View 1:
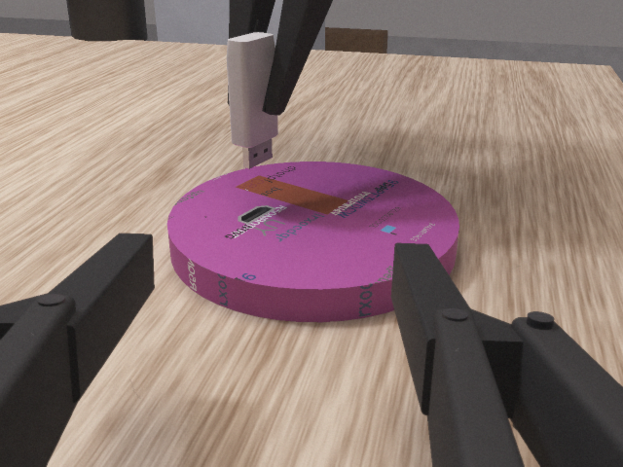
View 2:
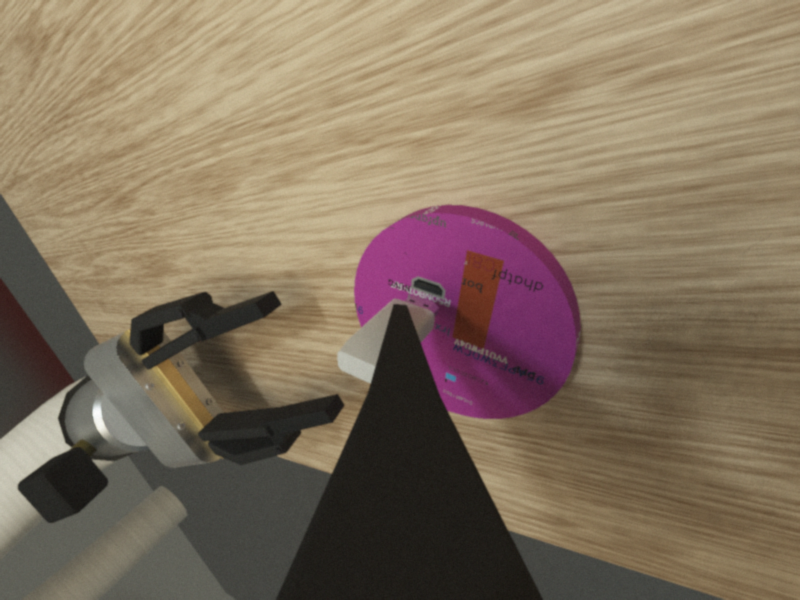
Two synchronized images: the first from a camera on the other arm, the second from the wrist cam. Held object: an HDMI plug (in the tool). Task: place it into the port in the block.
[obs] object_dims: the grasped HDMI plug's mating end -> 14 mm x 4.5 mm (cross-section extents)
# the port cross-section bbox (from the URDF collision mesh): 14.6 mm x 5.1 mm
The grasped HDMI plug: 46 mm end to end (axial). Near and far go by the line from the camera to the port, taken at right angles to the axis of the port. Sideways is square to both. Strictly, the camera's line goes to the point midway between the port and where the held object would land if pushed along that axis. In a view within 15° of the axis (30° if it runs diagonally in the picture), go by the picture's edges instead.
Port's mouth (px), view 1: (255, 213)
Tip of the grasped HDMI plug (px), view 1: (256, 162)
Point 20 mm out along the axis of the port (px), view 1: (253, 164)
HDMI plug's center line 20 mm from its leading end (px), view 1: (254, 110)
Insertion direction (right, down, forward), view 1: [0.00, 0.89, 0.45]
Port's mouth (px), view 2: (428, 286)
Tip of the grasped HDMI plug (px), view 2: (423, 303)
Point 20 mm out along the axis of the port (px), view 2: (407, 307)
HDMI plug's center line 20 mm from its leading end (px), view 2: (399, 327)
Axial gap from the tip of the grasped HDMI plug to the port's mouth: 17.9 mm
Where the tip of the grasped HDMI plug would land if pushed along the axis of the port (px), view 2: (441, 284)
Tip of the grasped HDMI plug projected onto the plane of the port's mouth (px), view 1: (258, 205)

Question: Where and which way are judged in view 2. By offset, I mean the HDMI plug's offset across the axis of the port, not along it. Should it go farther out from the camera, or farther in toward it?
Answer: Farther out from the camera, 6.4 mm.

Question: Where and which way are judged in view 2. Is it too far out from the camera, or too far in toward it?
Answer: Too far in toward the camera, 6.4 mm.

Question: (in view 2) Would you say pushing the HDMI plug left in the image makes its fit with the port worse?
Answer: No

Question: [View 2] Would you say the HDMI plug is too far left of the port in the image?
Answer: No

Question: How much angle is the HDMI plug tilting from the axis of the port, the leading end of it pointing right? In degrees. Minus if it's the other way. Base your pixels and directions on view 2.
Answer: 0.4

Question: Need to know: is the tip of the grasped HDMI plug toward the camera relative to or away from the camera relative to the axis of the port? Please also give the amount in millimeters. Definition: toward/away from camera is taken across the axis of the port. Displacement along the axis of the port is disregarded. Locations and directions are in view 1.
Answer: Away, 7.2 mm

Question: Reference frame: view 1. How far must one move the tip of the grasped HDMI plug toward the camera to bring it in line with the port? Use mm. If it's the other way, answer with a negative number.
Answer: 7.2
